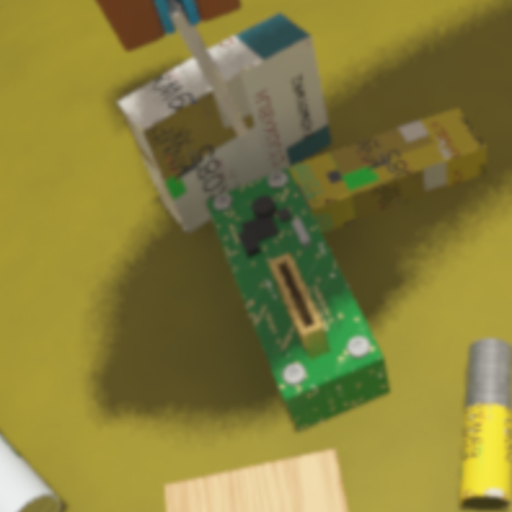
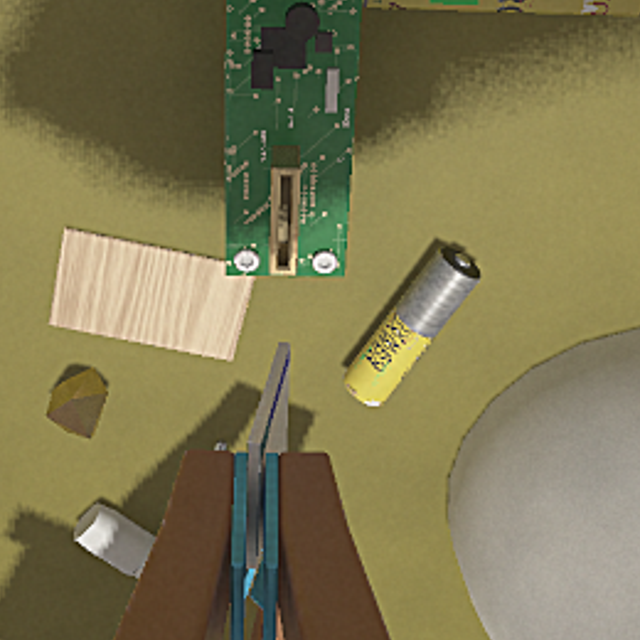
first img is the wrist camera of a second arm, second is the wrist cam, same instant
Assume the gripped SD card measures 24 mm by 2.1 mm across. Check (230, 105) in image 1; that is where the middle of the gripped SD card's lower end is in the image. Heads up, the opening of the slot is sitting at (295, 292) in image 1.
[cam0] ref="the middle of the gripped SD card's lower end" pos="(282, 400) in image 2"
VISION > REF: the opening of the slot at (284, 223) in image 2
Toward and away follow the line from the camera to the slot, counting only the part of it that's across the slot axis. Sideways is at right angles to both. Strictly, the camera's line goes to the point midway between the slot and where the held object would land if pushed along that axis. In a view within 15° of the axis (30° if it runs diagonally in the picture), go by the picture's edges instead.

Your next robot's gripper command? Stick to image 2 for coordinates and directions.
Swing the gripped SD card's rear end 9° right and 5° farther from the camera, pivoting on its leading end. Shift the gripped SD card 1 mm right and 1 mm farther from the camera. Then slide it straight in.
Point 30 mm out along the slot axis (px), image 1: (273, 225)
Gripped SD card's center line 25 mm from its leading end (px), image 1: (180, 16)
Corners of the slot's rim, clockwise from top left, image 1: (277, 263), (285, 260), (314, 323), (305, 326)
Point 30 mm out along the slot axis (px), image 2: (286, 288)
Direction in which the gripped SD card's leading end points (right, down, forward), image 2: [0.16, -0.42, 0.90]
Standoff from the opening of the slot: 71 mm
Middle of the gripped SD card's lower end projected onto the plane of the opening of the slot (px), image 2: (280, 219)
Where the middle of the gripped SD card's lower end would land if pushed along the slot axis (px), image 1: (290, 291)
